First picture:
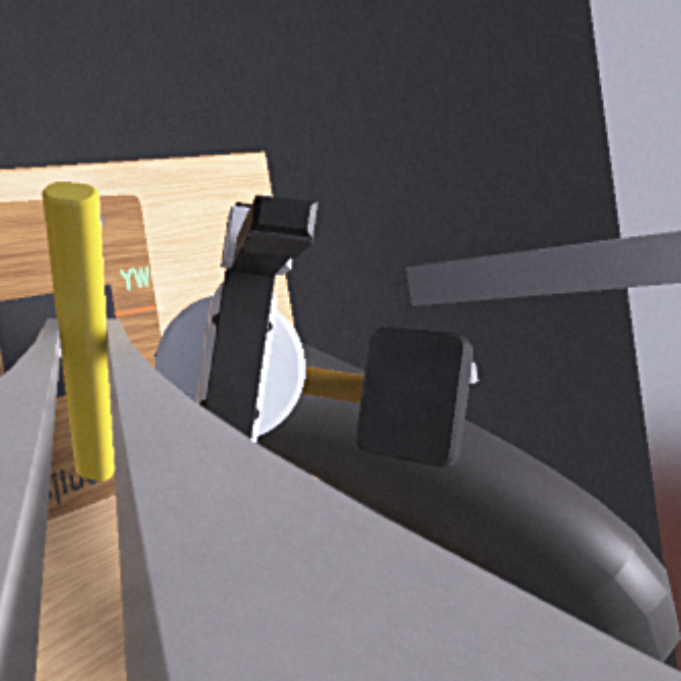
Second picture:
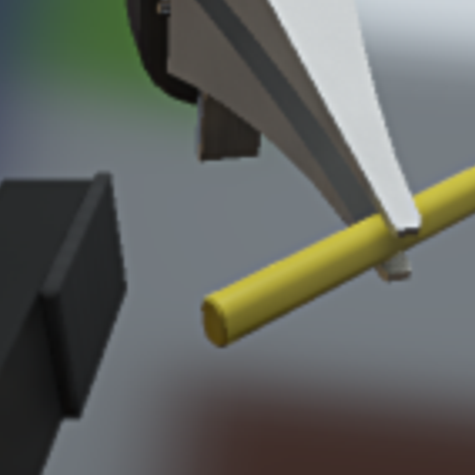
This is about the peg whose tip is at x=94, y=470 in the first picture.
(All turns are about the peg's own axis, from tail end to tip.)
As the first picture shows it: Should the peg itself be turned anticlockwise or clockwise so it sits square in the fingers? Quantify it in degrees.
anticlockwise, 18 deg
